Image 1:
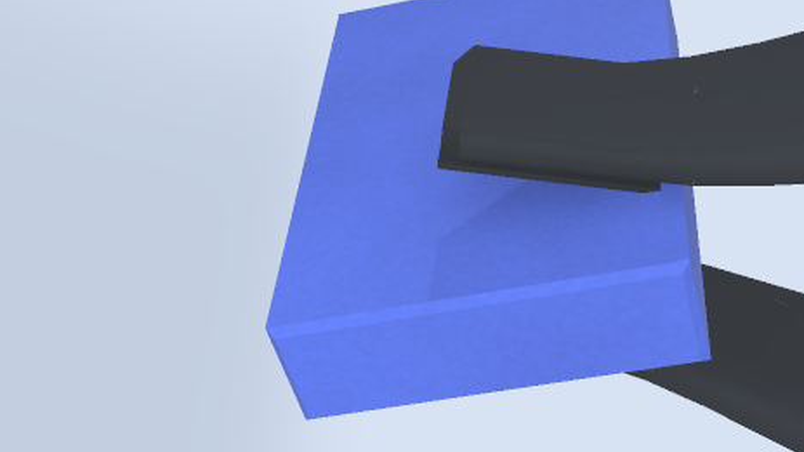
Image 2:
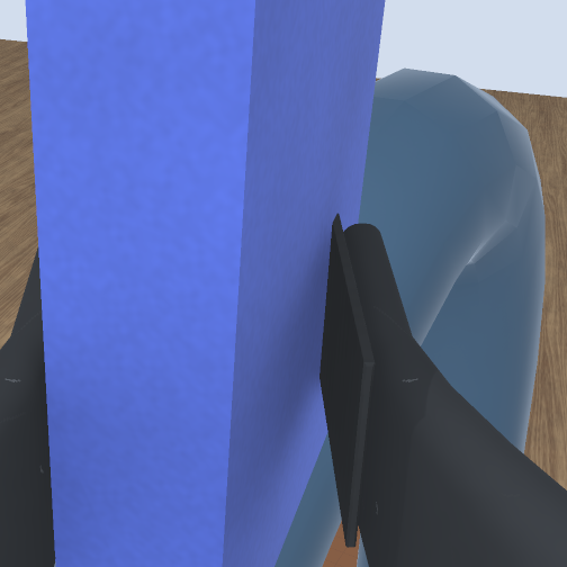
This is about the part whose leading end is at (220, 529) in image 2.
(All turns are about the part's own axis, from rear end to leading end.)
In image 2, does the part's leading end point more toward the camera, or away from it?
Away
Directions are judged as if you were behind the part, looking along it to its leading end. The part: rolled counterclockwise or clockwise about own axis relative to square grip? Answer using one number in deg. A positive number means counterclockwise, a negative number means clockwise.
-19
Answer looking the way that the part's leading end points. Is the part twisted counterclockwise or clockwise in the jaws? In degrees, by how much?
Clockwise, 19°
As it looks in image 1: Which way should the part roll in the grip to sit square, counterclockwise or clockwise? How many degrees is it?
Clockwise, 19°
